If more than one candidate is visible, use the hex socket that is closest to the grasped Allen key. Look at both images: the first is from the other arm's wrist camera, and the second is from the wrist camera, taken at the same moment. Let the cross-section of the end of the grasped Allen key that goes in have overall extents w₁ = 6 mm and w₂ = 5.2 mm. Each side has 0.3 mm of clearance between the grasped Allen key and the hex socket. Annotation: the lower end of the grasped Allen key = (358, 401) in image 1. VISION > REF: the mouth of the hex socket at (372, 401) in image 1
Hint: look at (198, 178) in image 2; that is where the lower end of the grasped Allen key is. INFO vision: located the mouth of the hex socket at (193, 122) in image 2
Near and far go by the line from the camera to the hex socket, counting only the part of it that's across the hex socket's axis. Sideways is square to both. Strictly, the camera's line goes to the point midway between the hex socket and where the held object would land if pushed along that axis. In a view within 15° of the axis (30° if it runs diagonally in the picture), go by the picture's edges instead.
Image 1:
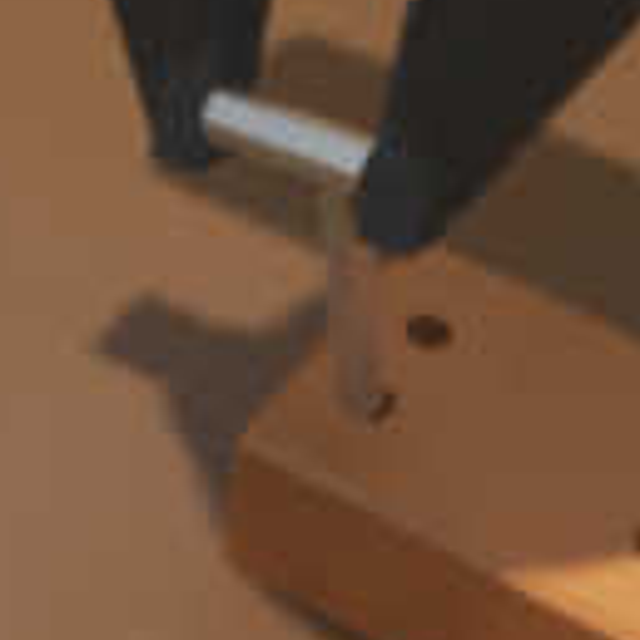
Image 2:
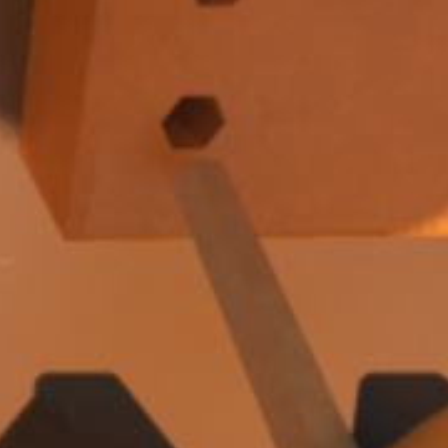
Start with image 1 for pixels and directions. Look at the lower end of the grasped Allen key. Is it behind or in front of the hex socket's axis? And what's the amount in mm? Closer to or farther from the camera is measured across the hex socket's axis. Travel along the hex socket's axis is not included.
In front, 4 mm

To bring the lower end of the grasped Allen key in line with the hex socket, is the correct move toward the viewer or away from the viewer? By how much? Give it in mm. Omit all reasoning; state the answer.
Away, 4 mm

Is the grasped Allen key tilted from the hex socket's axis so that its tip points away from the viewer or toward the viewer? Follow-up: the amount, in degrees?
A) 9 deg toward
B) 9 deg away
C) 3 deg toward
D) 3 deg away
B

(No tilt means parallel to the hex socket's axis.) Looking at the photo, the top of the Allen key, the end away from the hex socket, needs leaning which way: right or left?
right

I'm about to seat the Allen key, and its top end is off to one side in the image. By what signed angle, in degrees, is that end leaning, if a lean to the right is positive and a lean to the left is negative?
-7°
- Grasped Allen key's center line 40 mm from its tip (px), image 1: (344, 172)
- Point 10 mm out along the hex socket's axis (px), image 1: (382, 344)
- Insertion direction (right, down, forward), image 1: [-0.03, 0.55, 0.83]
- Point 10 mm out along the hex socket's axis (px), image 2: (231, 163)
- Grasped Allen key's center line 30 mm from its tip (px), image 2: (295, 401)
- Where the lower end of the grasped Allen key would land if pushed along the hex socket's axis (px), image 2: (185, 162)
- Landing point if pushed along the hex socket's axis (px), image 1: (355, 423)

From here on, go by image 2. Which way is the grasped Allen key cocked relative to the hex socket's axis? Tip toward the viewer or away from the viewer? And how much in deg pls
Toward, 5 deg
